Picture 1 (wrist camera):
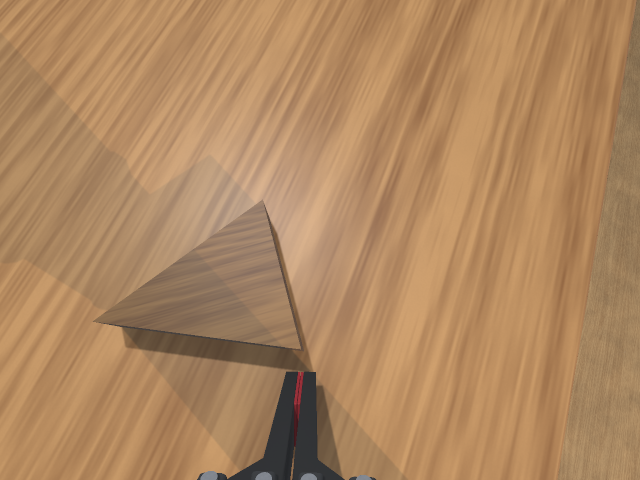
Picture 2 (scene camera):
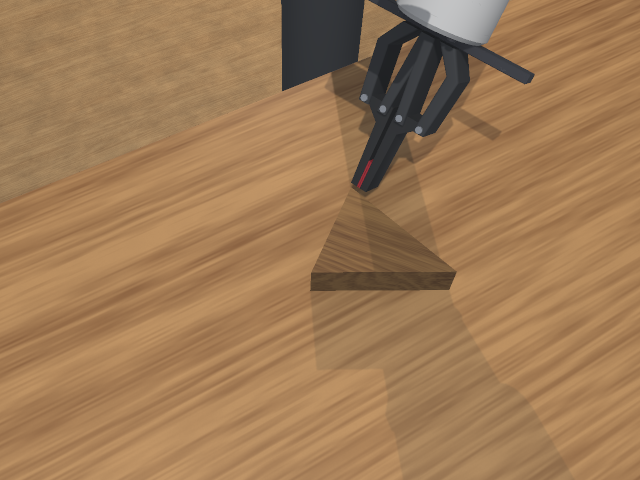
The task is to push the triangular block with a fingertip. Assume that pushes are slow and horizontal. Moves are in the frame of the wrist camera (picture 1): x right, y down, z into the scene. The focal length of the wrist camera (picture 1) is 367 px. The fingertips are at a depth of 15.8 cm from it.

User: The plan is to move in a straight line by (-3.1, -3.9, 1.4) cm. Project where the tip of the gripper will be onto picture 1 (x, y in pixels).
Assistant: (235, 296)

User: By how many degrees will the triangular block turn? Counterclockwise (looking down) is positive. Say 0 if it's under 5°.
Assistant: 17
